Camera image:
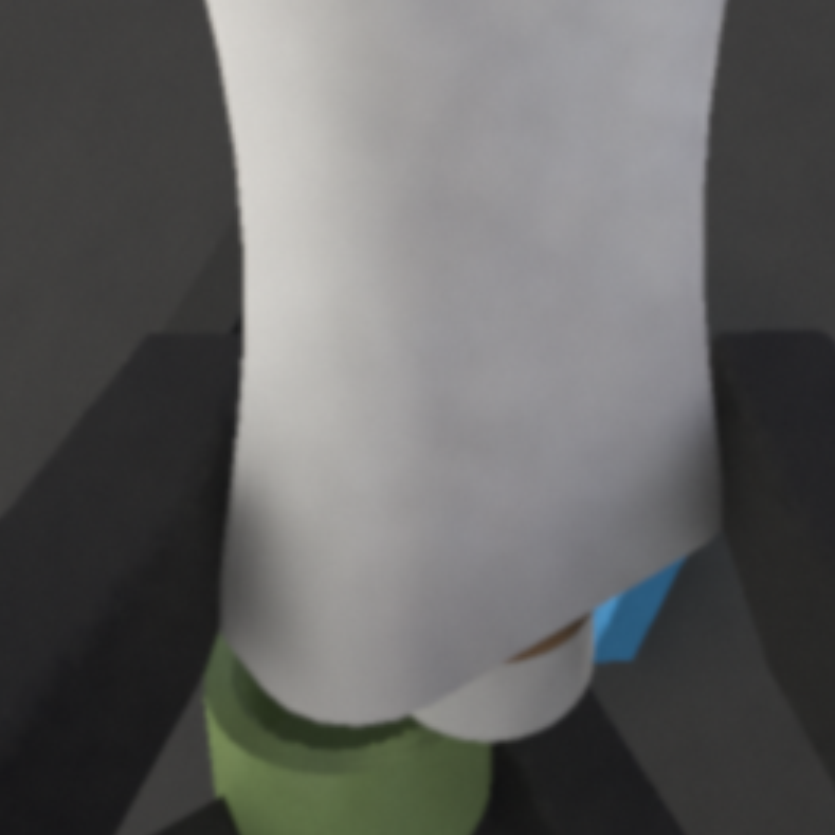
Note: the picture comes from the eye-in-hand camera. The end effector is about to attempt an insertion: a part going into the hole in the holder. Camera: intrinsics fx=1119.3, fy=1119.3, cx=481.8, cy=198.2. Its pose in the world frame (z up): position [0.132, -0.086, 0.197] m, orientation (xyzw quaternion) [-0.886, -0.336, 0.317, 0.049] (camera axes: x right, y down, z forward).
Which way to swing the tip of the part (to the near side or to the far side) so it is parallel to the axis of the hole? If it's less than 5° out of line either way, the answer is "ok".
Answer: ok

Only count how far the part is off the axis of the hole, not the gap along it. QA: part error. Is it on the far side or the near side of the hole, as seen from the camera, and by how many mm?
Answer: Near side, 2.5 mm

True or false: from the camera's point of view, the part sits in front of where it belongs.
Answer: True

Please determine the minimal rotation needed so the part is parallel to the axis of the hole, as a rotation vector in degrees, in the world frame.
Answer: [0, 0, 0]

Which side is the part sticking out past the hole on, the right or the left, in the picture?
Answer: right

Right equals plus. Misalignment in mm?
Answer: 11.2 mm

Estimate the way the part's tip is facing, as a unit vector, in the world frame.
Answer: [0.33, -0.76, -0.56]

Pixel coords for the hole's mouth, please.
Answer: (348, 657)

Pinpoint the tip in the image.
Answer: (487, 661)

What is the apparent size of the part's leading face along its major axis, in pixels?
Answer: 199 px

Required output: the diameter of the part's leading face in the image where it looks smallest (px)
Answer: 146 px

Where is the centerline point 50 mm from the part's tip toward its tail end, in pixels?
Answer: (485, 47)

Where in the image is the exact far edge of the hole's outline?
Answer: (352, 587)

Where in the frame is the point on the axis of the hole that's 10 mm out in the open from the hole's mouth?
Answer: (343, 556)

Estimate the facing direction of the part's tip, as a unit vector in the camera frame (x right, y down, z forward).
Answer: [0.00, 0.94, 0.34]

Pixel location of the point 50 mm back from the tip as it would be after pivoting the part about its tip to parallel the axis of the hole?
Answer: (485, 47)

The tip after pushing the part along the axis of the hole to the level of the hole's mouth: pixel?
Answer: (487, 672)

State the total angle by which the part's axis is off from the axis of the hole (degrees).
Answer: 0°
